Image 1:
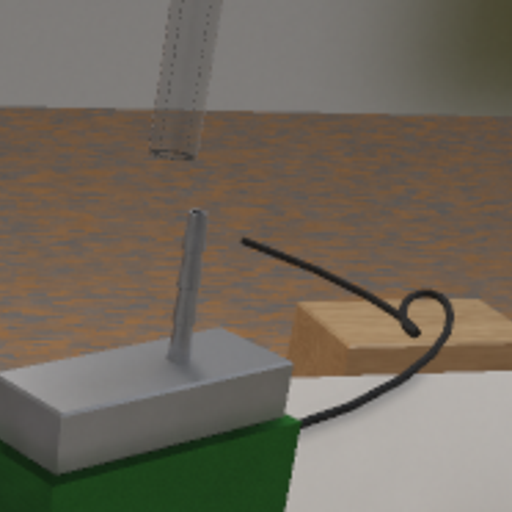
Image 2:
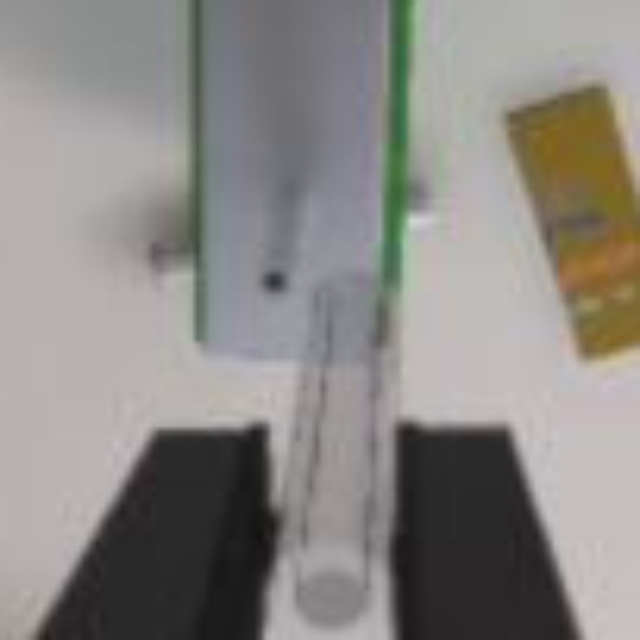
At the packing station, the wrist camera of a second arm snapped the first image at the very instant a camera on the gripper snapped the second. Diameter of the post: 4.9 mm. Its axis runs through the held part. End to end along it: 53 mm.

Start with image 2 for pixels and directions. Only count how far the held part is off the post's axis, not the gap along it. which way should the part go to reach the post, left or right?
left
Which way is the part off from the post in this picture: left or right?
right
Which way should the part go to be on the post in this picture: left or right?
left
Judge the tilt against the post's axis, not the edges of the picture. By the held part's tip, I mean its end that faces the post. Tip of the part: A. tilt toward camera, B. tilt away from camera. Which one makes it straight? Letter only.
B
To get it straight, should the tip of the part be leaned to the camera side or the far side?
Lean it 2.7° to the far side.
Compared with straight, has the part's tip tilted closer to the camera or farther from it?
Closer to the camera.
